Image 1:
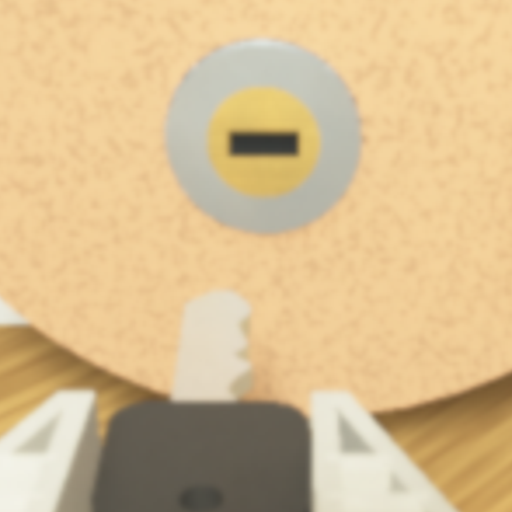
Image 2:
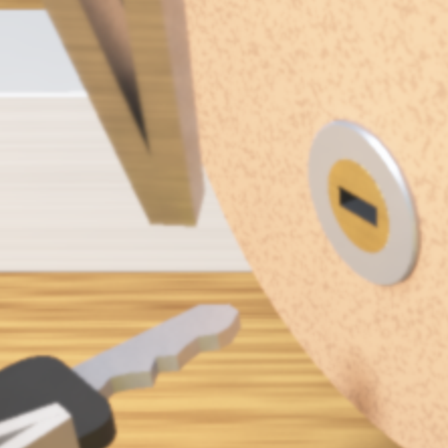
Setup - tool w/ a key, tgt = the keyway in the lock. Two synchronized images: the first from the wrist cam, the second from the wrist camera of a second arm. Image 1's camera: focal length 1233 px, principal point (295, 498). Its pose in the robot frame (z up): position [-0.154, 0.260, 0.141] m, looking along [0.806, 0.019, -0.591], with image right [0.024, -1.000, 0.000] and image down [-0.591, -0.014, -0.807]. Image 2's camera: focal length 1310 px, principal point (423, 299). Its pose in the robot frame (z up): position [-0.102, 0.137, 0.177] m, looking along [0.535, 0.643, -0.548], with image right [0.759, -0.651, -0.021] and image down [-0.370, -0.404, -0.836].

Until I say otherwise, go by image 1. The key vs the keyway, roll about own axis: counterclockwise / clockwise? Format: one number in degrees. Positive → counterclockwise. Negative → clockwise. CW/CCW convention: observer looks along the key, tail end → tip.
0
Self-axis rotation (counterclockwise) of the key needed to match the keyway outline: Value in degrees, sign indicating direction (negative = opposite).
0
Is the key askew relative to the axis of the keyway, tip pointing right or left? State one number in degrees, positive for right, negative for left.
-2
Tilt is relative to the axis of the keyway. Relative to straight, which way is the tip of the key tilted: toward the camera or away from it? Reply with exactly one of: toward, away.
toward
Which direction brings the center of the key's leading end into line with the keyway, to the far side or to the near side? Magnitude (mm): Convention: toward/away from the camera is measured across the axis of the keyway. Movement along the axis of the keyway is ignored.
12.3 mm to the near side
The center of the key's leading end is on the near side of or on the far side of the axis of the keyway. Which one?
Far side
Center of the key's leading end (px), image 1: (222, 301)
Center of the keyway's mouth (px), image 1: (263, 143)
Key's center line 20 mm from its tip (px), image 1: (213, 395)
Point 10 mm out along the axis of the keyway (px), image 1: (259, 173)
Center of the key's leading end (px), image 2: (234, 315)
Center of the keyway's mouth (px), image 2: (358, 206)
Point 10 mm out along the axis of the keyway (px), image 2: (301, 230)
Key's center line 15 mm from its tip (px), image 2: (143, 361)
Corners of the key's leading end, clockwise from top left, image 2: (228, 304), (238, 311), (241, 327), (231, 320)
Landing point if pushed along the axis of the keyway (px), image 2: (344, 266)
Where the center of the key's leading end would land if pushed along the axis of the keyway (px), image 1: (233, 231)
